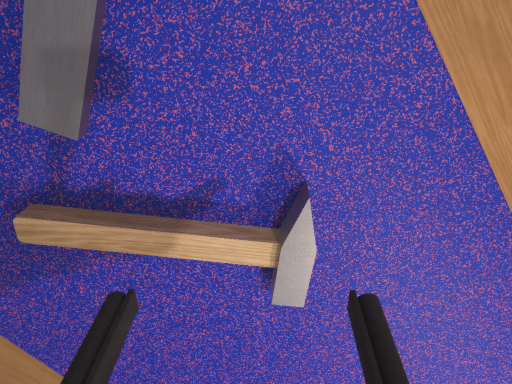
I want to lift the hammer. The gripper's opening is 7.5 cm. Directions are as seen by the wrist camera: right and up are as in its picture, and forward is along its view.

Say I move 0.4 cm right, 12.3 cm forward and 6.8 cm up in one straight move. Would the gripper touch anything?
No.

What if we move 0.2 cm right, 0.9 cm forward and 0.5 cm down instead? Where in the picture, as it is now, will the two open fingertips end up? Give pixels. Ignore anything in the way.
(150, 305) and (347, 306)
